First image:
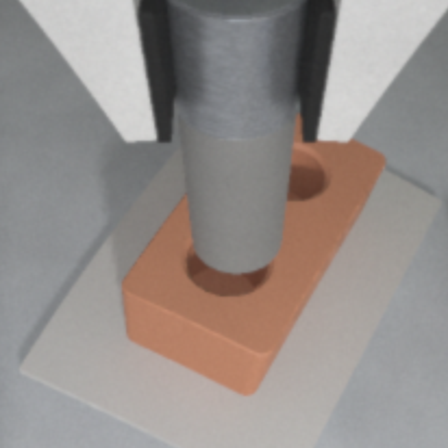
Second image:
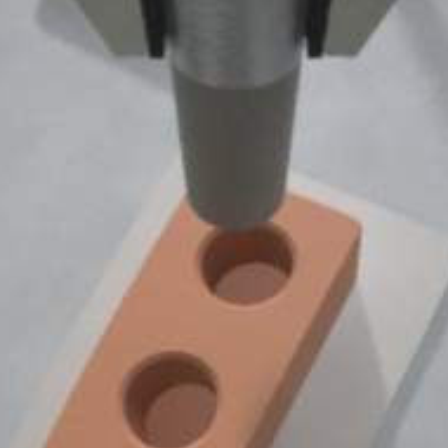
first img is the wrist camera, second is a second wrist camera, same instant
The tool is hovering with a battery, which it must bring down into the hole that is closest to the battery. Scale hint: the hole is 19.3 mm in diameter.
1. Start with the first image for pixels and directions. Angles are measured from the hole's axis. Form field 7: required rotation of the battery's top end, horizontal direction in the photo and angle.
Right, 6°
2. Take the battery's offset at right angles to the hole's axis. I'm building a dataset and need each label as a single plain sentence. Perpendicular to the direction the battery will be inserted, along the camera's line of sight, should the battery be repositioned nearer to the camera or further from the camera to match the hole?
It should be repositioned further from the camera.
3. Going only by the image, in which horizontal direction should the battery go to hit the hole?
Leftward
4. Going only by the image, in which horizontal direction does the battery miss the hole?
Rightward
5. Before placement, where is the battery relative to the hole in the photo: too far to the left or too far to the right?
It's too far to the right.
